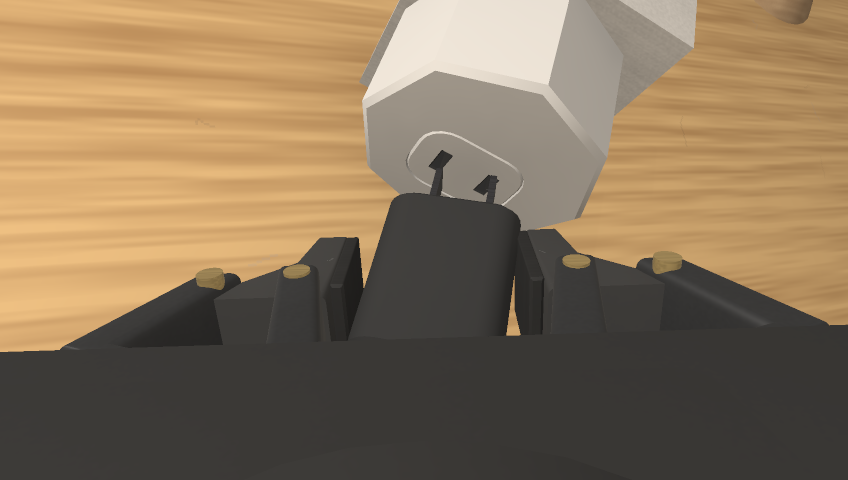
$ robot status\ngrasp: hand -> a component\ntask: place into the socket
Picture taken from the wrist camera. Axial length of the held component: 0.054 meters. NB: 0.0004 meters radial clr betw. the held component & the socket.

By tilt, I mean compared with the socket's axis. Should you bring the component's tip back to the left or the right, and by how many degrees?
The right, 4°
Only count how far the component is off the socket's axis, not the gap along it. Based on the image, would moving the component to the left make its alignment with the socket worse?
No
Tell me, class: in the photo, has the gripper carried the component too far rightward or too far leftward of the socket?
It has carried it too far rightward.
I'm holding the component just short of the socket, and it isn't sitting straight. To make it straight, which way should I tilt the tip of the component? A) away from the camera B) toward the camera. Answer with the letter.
B
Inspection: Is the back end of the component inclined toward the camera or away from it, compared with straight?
The back end is inclined 6° toward the camera.
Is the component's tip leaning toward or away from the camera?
It's leaning away from the camera.
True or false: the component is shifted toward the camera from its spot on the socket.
True
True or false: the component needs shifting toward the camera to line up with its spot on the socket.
False
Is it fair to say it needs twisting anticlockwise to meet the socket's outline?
No
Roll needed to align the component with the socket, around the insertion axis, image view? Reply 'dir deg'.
cw 26
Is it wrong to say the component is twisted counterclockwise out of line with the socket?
No
